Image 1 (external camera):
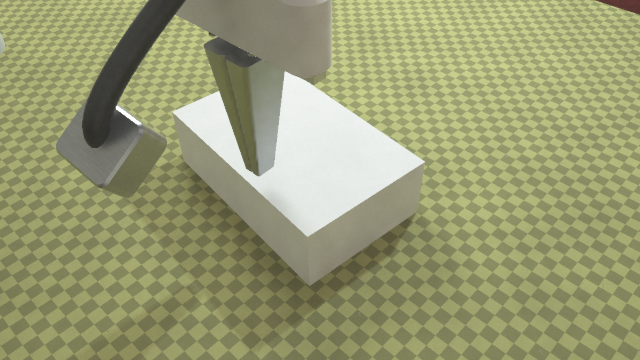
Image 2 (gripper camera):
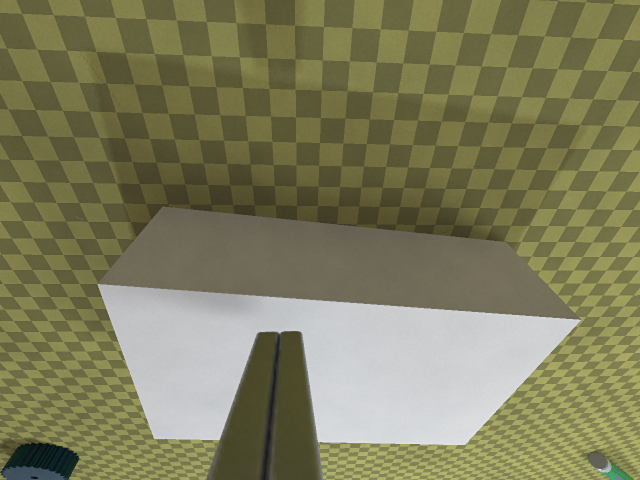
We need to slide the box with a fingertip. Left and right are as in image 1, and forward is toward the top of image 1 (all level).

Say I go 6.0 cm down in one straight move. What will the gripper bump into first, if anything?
The box
